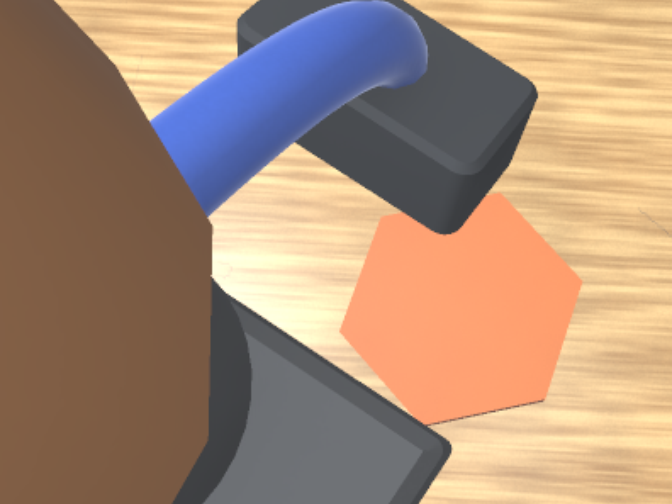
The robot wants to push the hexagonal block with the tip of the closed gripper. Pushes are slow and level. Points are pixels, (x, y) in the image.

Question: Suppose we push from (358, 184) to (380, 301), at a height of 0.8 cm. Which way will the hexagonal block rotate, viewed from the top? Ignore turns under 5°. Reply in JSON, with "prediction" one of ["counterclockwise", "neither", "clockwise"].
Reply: {"prediction": "counterclockwise"}
